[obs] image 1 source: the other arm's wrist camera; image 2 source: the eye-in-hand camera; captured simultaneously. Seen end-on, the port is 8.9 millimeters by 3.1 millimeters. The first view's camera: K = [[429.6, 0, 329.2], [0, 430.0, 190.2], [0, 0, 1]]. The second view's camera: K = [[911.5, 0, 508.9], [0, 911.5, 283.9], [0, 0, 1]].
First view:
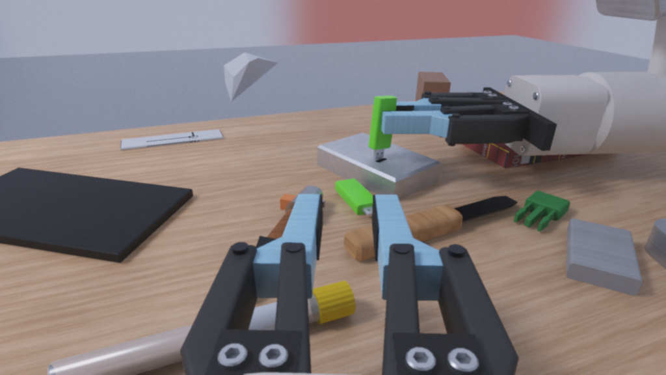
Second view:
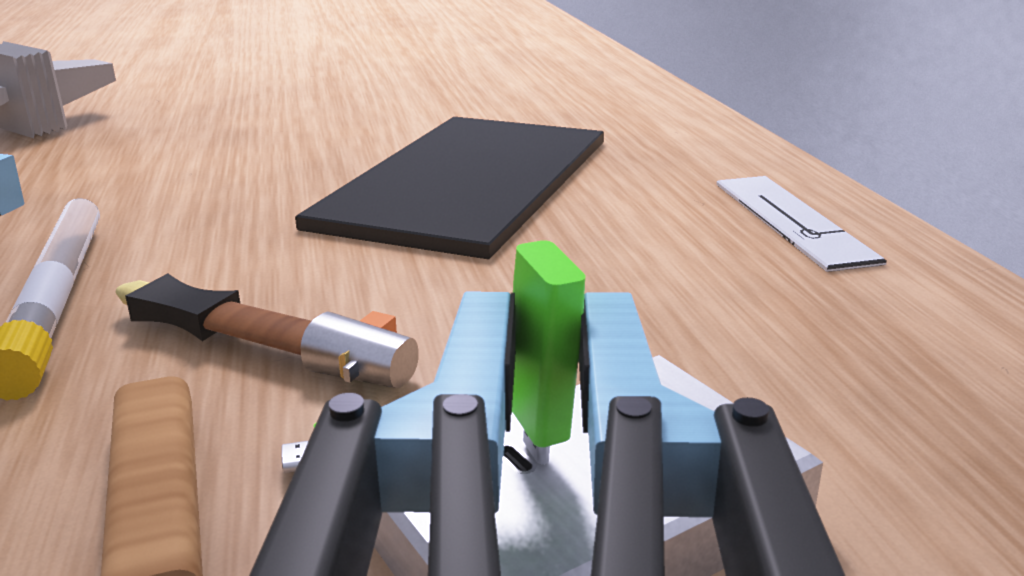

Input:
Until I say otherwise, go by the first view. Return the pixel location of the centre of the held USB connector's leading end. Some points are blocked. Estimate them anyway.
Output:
(378, 157)

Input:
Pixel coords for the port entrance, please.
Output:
(381, 160)

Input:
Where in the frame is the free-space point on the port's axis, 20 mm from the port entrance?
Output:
(383, 131)

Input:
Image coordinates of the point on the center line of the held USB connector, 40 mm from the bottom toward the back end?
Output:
(385, 97)

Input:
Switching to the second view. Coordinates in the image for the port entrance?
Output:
(515, 458)

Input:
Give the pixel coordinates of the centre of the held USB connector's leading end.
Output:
(535, 451)

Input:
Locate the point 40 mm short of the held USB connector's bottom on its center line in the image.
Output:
(549, 263)

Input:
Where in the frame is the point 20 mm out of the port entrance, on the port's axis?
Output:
(514, 365)

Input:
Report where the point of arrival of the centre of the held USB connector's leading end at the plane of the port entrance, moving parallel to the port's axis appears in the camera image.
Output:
(535, 453)

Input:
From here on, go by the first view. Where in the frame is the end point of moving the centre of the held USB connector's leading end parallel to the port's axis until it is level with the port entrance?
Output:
(378, 158)

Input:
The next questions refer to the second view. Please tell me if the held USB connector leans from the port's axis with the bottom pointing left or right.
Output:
left

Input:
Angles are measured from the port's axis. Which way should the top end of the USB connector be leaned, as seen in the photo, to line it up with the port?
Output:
Left

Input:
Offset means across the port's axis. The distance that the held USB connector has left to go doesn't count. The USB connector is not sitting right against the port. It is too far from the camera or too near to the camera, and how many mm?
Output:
Too far from the camera, by 1.5 mm.

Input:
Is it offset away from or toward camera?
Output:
Away

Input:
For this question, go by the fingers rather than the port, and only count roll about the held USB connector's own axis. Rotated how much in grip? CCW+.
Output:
+26°

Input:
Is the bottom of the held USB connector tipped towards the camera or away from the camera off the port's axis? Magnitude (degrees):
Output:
away, 4°

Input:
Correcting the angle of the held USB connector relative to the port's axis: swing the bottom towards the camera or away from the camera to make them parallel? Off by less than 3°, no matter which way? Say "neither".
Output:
towards

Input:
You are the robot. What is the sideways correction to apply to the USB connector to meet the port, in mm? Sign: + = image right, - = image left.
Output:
-3.8 mm

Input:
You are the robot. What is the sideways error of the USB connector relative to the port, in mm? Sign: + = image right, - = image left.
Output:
+3.8 mm

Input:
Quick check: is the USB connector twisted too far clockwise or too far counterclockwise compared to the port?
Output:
clockwise
